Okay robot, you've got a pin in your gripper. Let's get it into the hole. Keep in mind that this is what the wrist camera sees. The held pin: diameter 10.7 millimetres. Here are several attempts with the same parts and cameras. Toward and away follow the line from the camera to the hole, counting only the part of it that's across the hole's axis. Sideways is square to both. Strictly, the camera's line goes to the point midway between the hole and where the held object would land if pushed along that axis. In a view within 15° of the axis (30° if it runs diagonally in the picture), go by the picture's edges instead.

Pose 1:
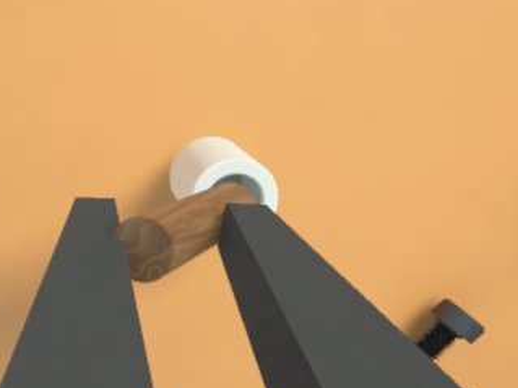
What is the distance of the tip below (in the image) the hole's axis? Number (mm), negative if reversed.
-0.1
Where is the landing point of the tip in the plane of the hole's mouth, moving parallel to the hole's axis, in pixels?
[225, 202]
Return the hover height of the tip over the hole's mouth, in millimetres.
3.6 mm

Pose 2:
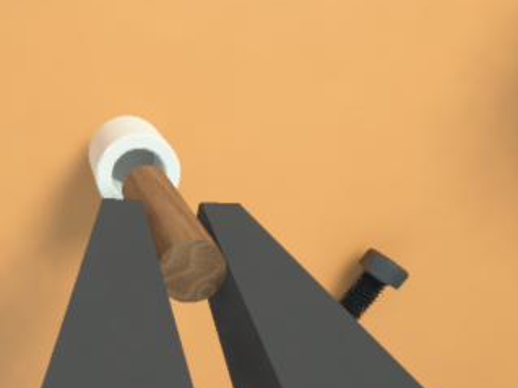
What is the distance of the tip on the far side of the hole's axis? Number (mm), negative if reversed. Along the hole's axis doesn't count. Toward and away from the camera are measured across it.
0.2
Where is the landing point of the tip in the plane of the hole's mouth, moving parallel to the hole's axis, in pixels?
[139, 176]
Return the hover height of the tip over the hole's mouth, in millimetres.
10.8 mm
